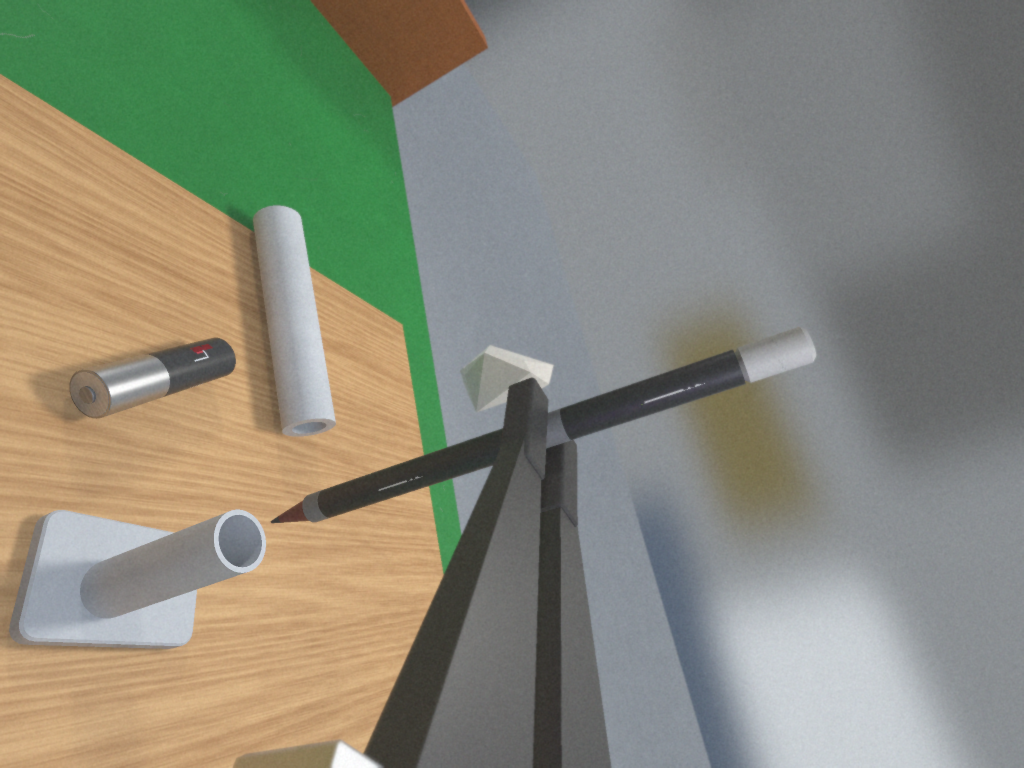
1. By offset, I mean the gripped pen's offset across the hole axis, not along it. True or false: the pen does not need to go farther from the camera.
False

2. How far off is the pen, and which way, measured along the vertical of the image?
2 mm toward the top

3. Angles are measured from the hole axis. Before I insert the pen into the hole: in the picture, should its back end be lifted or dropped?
Lifted

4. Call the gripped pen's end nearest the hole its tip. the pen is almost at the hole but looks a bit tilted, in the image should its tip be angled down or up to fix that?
its tip should be angled down.
